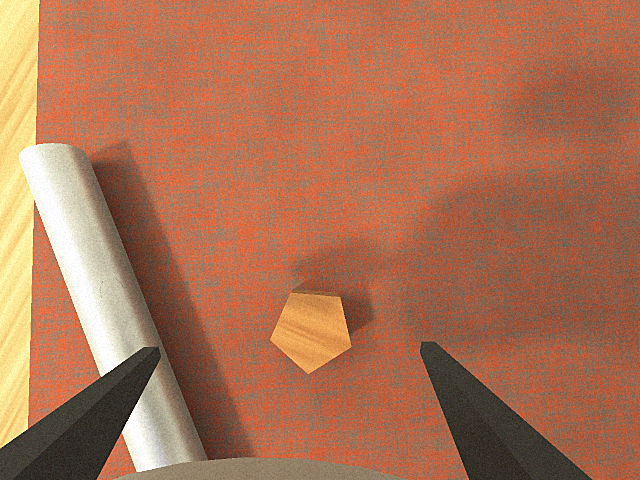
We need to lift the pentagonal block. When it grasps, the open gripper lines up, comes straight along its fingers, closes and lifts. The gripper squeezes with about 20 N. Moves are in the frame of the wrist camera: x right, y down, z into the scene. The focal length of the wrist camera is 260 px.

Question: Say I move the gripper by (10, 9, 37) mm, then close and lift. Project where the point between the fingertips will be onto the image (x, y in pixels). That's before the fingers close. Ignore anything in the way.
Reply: (320, 334)

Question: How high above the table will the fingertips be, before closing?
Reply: 11 mm

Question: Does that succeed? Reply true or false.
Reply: true

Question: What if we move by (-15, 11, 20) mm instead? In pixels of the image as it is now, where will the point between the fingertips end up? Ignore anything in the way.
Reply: (259, 356)

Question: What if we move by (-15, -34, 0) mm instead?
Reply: (247, 247)
